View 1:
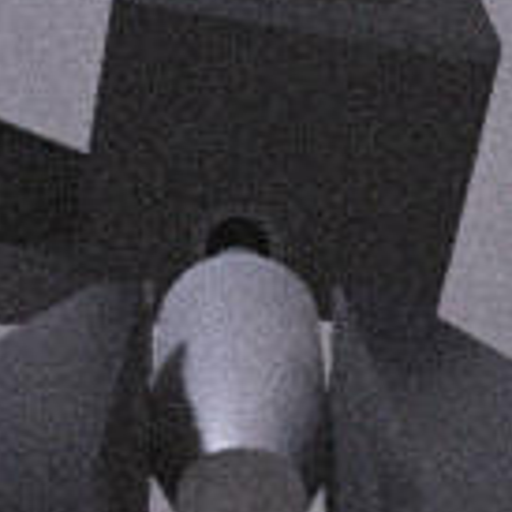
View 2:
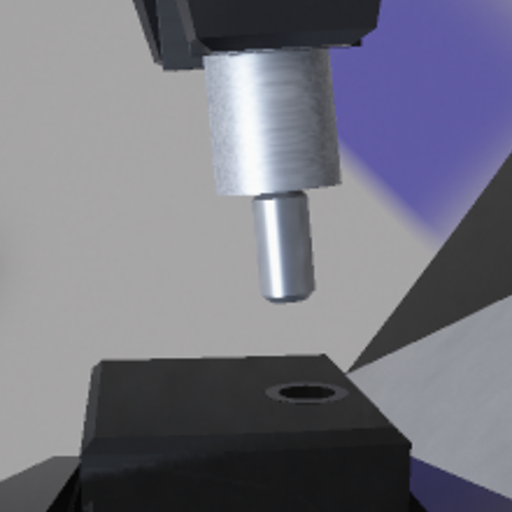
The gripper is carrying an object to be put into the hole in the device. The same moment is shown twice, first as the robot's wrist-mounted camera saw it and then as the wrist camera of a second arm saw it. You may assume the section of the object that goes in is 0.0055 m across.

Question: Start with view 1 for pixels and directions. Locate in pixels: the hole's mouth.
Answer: (237, 245)
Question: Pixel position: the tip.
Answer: (238, 275)
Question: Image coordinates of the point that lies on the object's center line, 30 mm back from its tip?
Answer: (240, 442)
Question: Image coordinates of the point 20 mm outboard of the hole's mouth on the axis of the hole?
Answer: (231, 355)
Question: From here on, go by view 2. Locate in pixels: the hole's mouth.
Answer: (306, 392)
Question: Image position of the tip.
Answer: (288, 299)
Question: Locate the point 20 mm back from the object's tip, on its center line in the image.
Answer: (270, 97)
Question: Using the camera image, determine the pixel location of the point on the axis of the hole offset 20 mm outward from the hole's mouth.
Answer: (307, 194)
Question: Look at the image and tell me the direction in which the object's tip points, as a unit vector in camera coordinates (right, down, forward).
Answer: [0.09, 0.99, 0.09]
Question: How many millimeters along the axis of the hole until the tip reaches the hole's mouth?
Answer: 9.6 mm
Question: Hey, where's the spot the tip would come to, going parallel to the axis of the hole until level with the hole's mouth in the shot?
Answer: (288, 393)
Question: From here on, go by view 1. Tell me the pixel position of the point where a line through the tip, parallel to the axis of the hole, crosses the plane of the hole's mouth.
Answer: (240, 227)
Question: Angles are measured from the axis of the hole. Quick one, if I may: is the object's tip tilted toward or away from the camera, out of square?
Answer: Away
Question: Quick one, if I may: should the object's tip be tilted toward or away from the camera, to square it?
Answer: Toward
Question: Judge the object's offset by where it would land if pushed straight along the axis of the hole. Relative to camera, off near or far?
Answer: Near
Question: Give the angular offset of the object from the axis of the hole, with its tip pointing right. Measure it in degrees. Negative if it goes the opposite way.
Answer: -1
